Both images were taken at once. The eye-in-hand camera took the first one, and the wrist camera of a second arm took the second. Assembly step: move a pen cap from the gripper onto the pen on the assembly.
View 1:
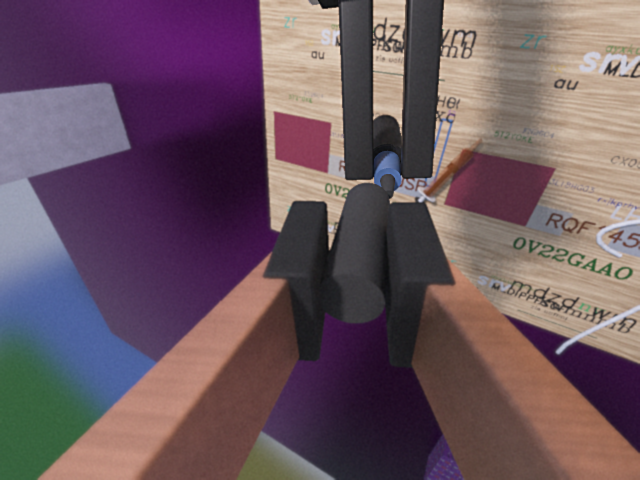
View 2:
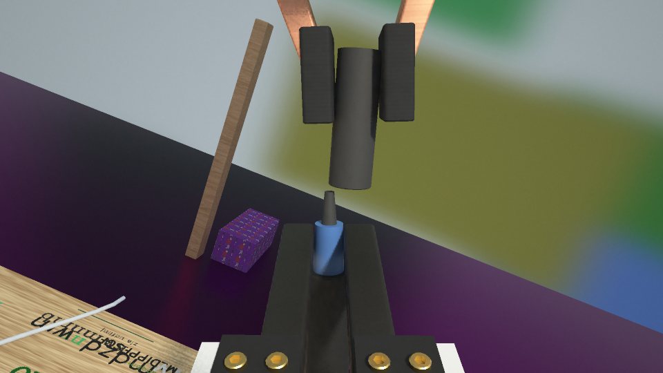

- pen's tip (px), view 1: [388, 194]
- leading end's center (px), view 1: [367, 202]
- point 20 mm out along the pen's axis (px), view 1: [390, 228]
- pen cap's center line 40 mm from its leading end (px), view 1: [352, 287]
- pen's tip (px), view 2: [329, 191]
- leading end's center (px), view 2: [349, 185]
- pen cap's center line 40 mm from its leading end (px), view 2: [359, 62]
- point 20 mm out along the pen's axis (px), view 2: [330, 131]
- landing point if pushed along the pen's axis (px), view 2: [349, 190]
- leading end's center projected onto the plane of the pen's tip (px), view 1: [367, 199]

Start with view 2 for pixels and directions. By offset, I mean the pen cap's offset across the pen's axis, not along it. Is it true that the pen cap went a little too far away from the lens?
Yes

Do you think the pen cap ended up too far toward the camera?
No

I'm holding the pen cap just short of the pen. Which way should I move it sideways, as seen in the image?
Left.

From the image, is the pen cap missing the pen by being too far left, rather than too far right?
No

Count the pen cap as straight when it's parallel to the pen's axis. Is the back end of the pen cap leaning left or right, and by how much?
Right, 3°
